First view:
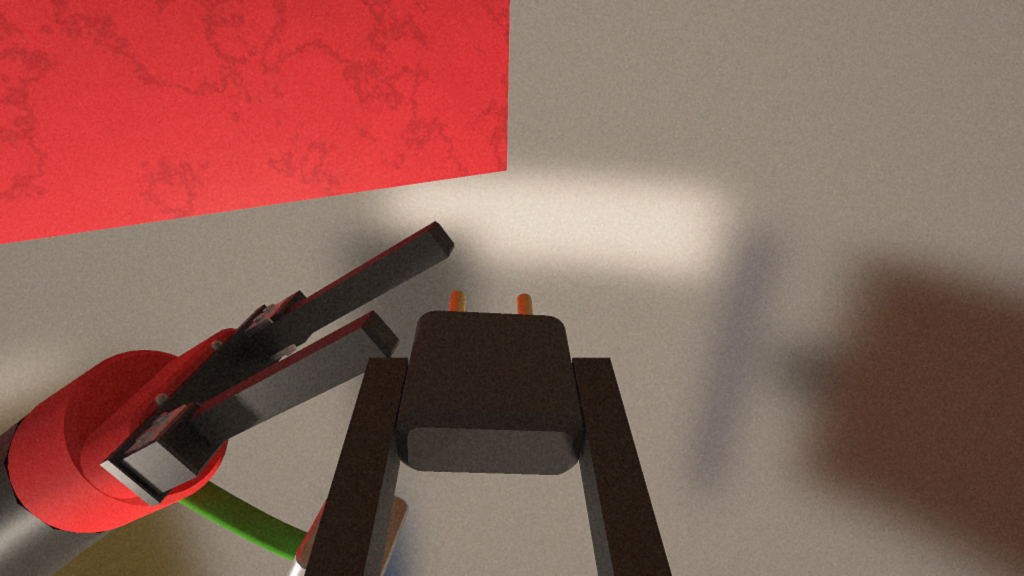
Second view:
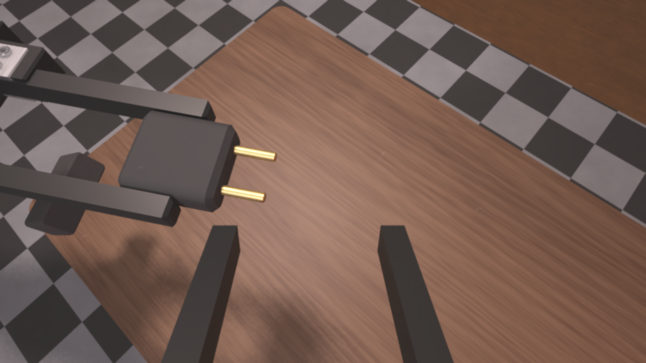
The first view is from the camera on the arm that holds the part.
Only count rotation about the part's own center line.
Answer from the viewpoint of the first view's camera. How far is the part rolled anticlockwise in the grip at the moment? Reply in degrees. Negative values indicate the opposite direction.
-3
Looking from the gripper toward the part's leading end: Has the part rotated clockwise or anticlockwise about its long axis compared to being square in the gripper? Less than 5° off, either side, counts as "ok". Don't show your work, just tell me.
ok
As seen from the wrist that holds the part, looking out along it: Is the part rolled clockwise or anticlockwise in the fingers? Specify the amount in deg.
3° clockwise
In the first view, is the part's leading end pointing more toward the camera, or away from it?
Away
